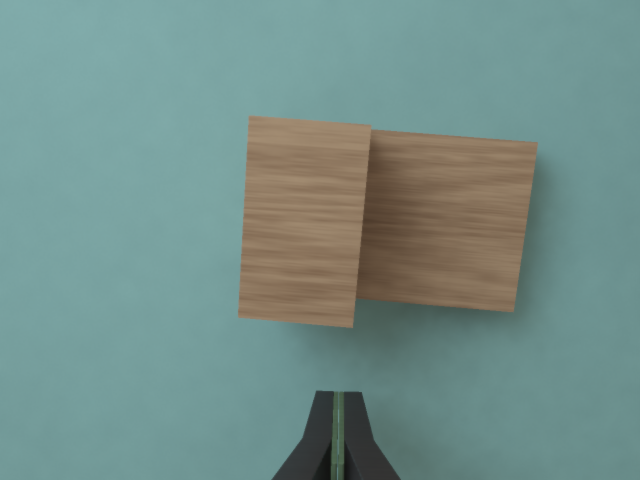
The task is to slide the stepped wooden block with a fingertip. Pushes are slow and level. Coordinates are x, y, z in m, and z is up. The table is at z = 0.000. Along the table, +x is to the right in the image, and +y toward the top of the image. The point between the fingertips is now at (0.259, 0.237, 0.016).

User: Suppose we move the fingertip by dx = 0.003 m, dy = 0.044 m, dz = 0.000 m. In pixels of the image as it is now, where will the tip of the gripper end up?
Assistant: (351, 256)

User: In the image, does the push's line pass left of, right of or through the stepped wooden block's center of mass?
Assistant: Through it

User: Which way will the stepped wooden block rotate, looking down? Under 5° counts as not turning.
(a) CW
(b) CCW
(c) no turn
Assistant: c

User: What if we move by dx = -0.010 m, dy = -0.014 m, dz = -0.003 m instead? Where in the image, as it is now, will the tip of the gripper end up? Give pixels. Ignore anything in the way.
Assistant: (303, 452)

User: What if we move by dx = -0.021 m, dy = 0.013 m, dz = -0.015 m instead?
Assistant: (271, 347)

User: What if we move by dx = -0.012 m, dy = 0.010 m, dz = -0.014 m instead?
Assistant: (298, 356)

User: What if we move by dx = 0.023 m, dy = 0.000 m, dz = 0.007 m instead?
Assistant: (425, 426)
